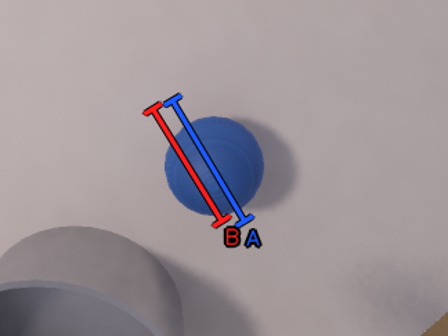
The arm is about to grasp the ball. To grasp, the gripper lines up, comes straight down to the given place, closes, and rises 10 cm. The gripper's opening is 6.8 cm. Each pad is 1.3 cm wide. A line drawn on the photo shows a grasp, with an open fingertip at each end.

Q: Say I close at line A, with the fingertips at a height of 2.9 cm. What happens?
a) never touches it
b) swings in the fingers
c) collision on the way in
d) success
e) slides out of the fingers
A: d
